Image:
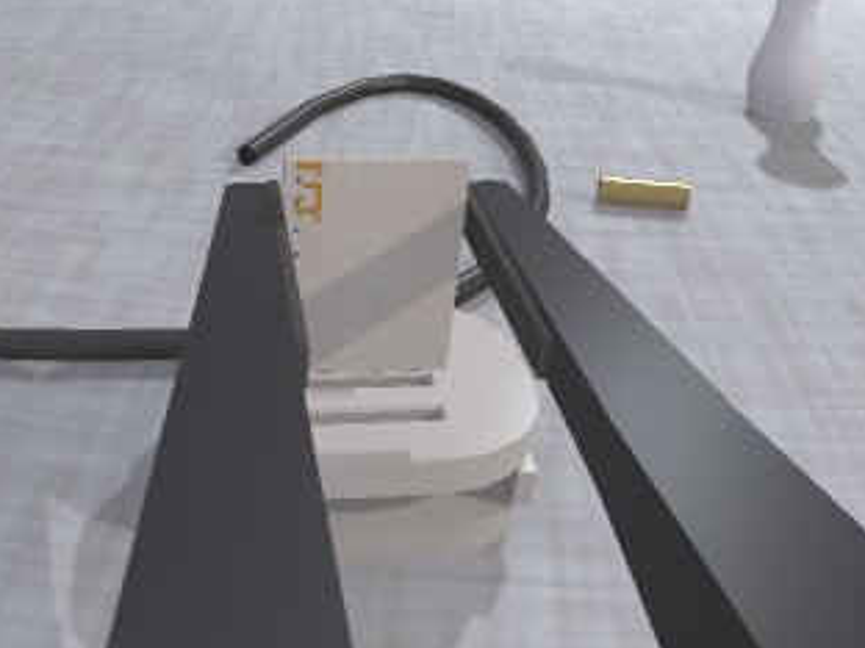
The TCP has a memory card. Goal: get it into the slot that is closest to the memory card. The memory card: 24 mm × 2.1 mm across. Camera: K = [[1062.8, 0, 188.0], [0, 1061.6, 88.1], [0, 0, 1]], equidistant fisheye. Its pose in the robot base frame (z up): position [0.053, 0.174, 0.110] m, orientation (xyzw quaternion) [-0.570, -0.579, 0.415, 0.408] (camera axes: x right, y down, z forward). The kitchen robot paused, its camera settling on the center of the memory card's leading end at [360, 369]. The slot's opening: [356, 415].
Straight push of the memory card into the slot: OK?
Yes. It's lined up and straight, so slide it straight in.

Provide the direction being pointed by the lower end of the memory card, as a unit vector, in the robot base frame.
[0.01, 0.00, -1.00]

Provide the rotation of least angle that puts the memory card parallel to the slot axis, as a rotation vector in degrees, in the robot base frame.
[0, 0, 0]
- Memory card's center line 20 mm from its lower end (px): [371, 241]
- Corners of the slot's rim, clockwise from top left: [269, 411], [438, 406], [442, 417], [270, 423]
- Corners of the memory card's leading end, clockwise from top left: [274, 366], [442, 362], [445, 370], [275, 375]
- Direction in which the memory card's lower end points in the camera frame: [0.00, 0.95, 0.32]
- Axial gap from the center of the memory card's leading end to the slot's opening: 7.9 mm
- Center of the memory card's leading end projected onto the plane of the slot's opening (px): [356, 414]
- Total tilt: 0°
